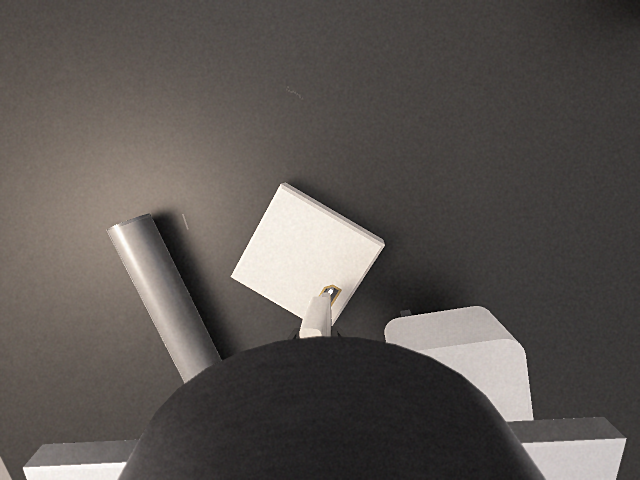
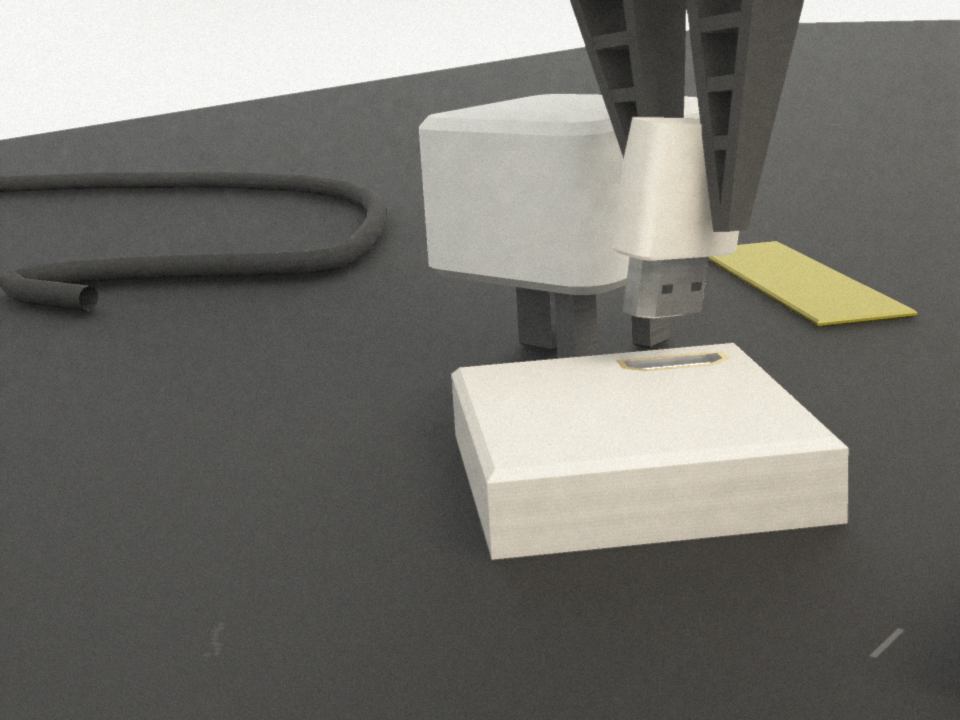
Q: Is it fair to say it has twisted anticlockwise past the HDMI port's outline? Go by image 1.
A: Yes
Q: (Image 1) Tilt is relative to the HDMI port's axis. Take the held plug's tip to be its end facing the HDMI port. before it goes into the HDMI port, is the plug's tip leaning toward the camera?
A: yes
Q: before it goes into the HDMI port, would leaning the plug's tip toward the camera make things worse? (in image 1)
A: yes
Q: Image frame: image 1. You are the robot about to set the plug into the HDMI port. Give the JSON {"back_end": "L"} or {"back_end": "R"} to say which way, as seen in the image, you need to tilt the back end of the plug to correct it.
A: {"back_end": "R"}
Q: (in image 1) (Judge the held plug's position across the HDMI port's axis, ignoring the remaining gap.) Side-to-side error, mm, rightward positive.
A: 1 mm
